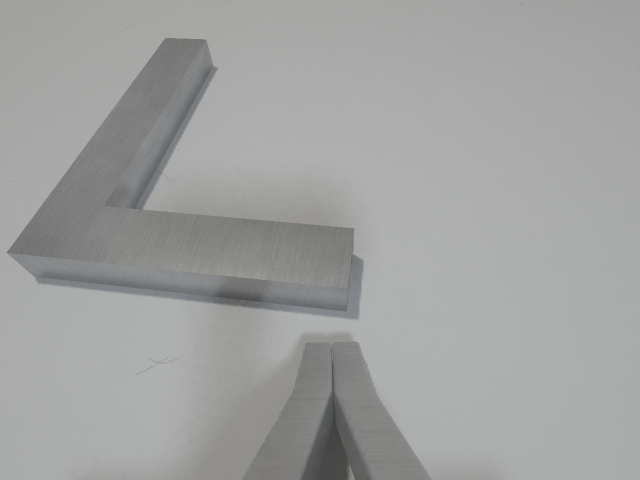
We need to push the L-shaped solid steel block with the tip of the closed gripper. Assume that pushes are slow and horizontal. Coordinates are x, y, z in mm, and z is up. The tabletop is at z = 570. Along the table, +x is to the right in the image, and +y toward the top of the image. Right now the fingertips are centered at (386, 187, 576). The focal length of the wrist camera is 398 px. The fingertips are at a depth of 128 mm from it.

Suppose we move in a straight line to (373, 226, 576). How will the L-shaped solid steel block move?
It slides, and turns counterclockwise by about 10° (seen from above).
